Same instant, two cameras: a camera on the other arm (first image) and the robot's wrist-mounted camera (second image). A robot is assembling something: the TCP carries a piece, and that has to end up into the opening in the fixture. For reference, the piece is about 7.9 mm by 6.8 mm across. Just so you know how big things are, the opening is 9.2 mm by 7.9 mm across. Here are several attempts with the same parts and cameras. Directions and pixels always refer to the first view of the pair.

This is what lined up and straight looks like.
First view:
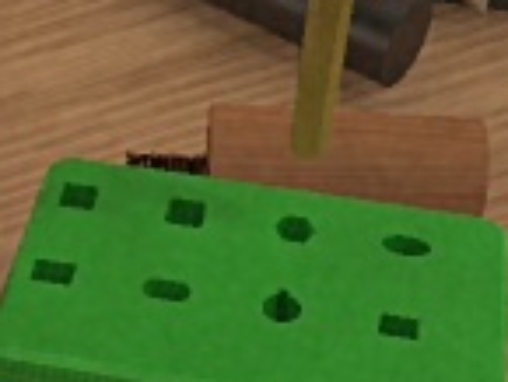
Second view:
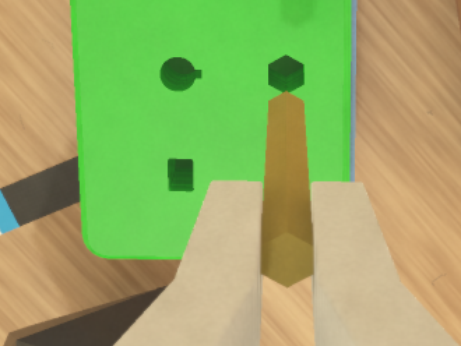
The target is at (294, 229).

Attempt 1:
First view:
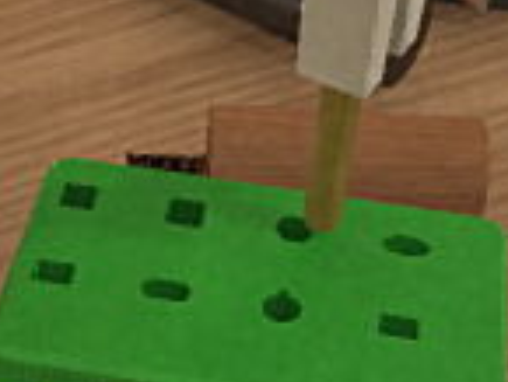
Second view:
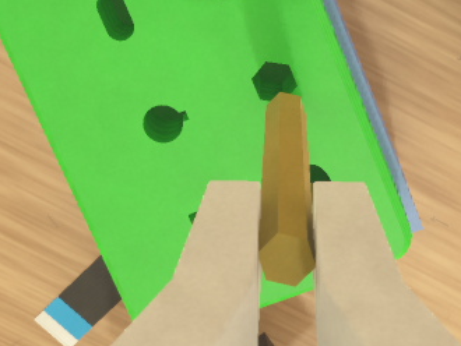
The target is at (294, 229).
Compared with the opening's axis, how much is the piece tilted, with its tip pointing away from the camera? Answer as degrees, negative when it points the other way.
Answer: +0.8

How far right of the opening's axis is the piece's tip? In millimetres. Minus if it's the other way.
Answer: +5

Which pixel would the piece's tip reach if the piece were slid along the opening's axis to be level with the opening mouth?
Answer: (318, 231)

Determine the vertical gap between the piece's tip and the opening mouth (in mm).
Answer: 3 mm

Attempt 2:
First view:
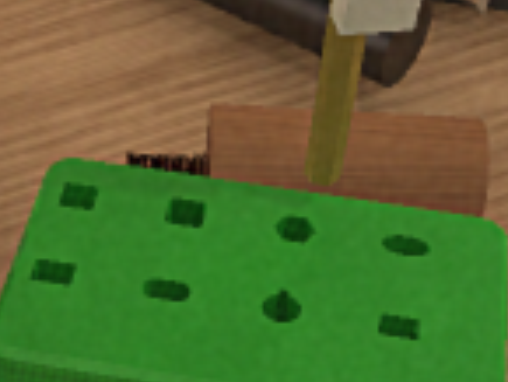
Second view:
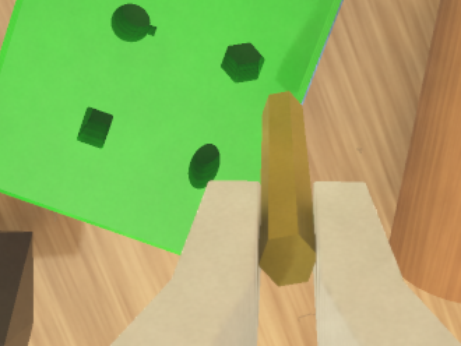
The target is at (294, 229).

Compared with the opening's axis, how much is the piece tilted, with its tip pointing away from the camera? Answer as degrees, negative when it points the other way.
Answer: -1.0

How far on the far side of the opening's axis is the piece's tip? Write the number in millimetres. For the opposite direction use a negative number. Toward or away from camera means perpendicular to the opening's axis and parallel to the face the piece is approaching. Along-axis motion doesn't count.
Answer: +10

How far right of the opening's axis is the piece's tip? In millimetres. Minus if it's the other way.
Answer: +4

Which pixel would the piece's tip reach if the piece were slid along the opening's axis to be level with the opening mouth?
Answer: (317, 201)

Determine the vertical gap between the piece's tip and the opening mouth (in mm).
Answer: 8 mm
